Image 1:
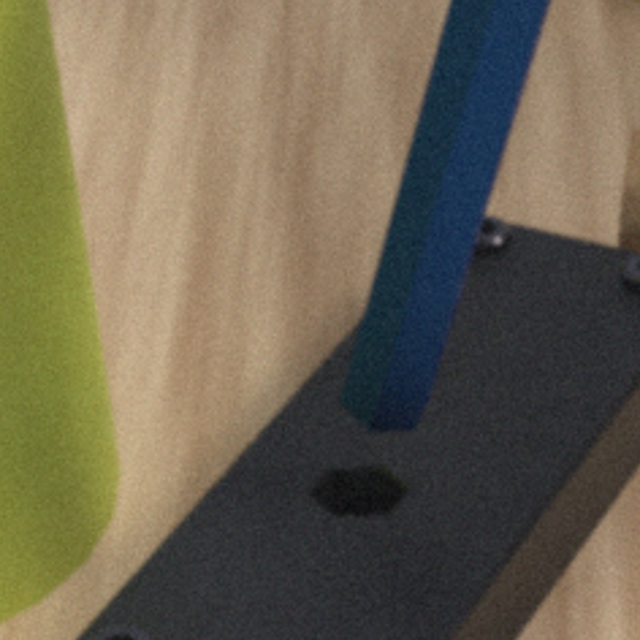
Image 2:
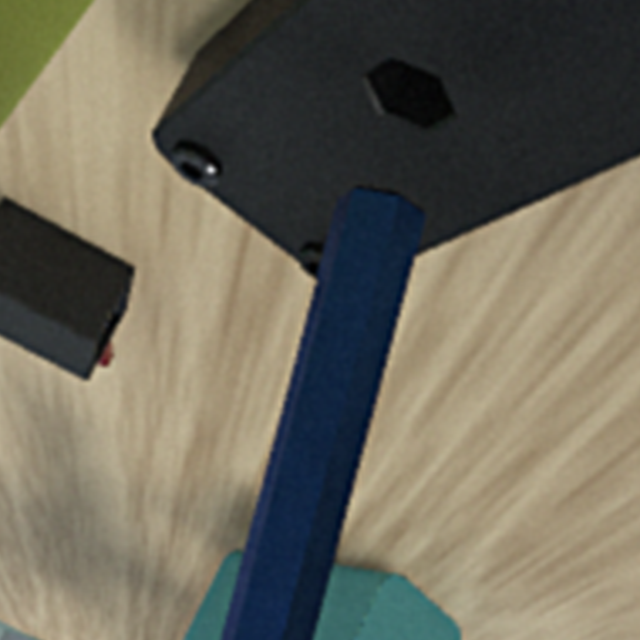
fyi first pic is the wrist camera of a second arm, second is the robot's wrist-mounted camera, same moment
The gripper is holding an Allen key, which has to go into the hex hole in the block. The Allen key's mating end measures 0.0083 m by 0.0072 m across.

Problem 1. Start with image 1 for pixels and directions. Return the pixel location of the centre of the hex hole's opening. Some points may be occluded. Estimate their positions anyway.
(358, 489)

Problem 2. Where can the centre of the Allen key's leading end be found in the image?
(382, 405)

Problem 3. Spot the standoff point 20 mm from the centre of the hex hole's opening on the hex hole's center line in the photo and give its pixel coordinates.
(359, 302)

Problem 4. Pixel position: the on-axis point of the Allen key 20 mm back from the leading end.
(429, 245)

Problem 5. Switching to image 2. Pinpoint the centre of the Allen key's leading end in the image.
(383, 202)

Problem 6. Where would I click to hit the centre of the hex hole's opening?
(408, 97)

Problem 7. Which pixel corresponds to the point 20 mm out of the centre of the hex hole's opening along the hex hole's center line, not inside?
(316, 278)

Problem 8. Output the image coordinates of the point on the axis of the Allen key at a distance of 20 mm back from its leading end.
(325, 419)

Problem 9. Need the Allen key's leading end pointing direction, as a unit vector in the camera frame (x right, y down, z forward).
[0.26, -0.97, -0.01]

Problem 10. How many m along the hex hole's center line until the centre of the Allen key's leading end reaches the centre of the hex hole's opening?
0.0100 m

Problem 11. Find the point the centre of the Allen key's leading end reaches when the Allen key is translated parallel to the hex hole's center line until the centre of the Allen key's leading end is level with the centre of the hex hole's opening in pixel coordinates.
(427, 113)

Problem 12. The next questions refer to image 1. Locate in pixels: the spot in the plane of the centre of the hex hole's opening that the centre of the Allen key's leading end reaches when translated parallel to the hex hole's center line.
(381, 496)

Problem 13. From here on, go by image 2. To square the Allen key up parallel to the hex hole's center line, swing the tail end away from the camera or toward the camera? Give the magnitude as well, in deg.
12° toward

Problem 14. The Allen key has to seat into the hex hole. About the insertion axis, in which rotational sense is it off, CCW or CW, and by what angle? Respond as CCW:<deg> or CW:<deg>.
CCW:9

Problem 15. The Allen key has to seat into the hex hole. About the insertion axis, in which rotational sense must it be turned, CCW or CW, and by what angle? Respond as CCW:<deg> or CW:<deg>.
CW:9

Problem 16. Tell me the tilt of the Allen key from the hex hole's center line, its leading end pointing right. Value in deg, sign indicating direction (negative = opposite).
-12

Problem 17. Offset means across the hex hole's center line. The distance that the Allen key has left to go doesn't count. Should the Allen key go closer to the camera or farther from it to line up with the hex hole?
Closer

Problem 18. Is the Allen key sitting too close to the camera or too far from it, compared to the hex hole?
Too far
